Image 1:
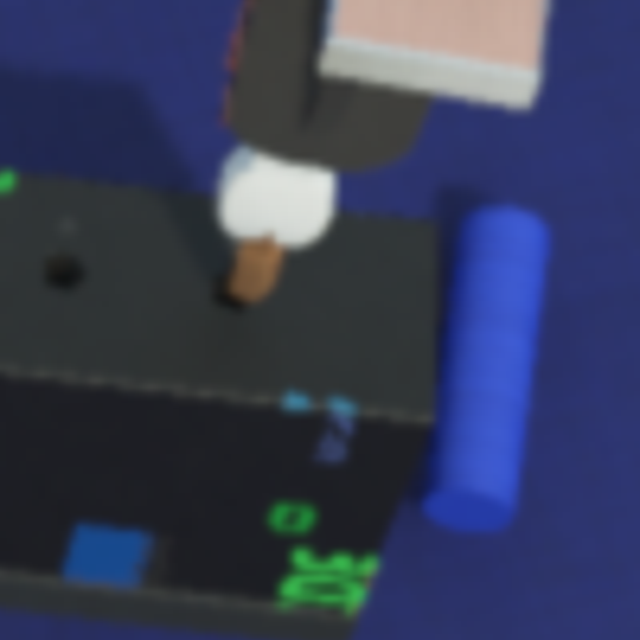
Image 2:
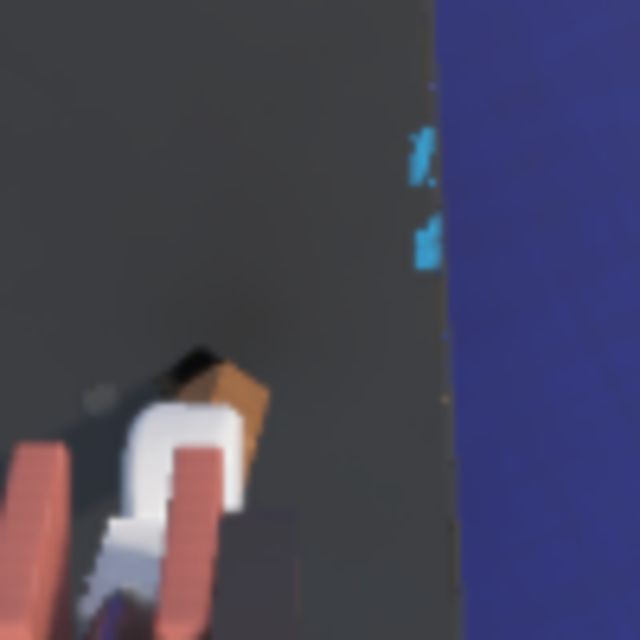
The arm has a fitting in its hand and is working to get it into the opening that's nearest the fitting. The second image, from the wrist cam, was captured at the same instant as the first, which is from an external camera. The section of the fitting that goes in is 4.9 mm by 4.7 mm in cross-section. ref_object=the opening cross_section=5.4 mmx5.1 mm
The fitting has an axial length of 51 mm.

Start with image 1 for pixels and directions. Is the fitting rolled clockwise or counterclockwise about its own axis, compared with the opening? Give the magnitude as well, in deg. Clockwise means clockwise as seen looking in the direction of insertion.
4° clockwise

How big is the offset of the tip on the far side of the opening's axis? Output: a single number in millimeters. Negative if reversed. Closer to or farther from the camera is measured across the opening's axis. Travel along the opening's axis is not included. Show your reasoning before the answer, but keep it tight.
Image 1: tip at x=249, y=283, opening at x=232, y=290
Image 2: tip at x=225, y=403, opening at x=202, y=393
Let g be the gap along the axis, d the offset away from image 1's camera, and s the offset to the right in image 1
s ≈ 1.5 mm
In image 1 it looks 1.3 mm out along the axis: 0.49 g + 0.87 d = 1.3
In image 2 it looks 1.3 mm across the axis (right is positive): -1.0 d = 1.3
Solving: g = 5.0 mm, d = -1.3 mm
So: -1.3

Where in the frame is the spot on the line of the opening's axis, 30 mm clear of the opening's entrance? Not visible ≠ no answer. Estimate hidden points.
x=273, y=162

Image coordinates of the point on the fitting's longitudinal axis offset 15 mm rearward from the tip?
x=270, y=213

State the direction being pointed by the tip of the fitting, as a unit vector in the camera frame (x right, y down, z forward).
[-0.04, 0.56, 0.83]

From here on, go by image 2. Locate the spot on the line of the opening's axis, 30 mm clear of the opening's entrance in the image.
x=170, y=607

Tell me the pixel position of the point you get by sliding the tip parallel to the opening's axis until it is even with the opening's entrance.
x=229, y=372

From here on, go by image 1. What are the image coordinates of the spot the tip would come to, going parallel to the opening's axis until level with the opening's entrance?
x=242, y=304
